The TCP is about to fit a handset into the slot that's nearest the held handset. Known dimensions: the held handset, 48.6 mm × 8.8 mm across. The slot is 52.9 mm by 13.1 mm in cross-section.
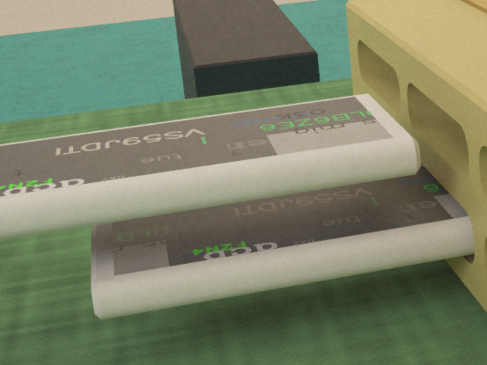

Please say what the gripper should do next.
It's lined up and straight, so guide it straight in.
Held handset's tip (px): (394, 130)
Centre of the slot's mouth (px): (435, 127)
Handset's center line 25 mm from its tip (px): (292, 145)
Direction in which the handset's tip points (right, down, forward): [0.96, -0.13, 0.25]
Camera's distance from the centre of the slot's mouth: 28.1 cm
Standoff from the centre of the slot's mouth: 10.2 mm
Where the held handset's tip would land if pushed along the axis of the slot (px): (435, 124)
